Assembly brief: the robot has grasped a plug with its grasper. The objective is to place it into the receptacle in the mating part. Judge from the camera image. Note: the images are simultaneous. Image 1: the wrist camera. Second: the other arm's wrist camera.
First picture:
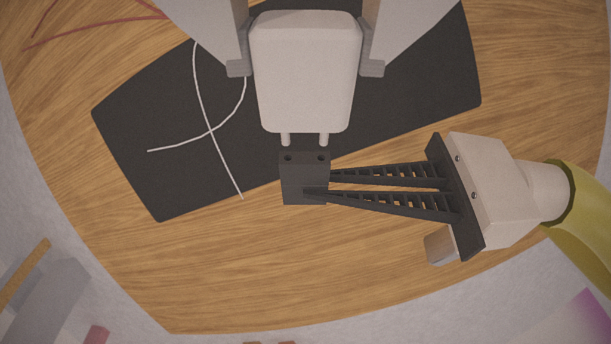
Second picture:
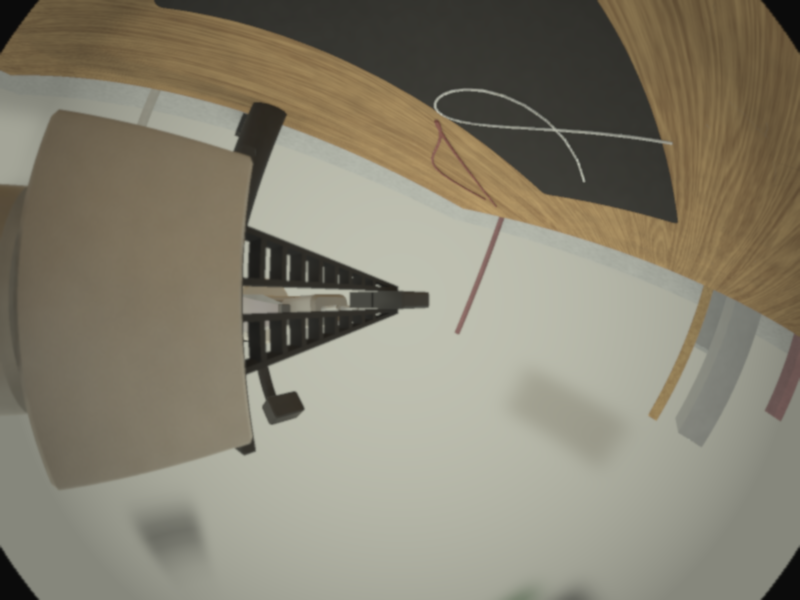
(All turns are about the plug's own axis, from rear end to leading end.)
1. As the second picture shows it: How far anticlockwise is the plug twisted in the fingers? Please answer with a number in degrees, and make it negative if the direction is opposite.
0
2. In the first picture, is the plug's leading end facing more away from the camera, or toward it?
away
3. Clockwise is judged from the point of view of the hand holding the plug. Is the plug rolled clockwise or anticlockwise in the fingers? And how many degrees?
0°
